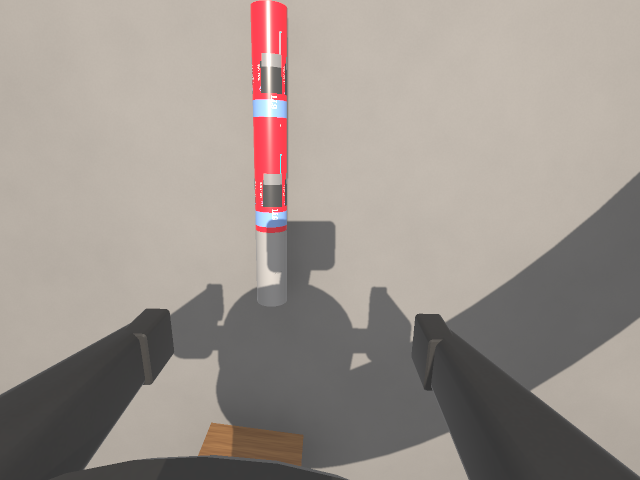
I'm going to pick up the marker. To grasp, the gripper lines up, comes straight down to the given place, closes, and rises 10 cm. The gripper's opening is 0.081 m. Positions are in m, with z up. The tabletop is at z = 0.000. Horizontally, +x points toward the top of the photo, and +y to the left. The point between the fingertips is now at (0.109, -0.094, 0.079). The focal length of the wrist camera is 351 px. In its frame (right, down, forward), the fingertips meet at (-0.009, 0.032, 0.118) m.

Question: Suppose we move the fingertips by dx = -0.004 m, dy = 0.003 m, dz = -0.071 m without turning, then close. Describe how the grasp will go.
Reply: It's held firmly, and lifts cleanly.

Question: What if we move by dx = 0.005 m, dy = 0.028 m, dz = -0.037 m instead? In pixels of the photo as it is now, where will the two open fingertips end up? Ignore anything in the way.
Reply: (144, 277) and (329, 280)

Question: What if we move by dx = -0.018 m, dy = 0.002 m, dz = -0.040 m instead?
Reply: (209, 321) and (385, 324)

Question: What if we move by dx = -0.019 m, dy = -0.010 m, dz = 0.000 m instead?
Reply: (207, 379) and (437, 384)

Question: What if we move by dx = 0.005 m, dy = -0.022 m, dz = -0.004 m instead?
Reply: (240, 312) and (476, 316)
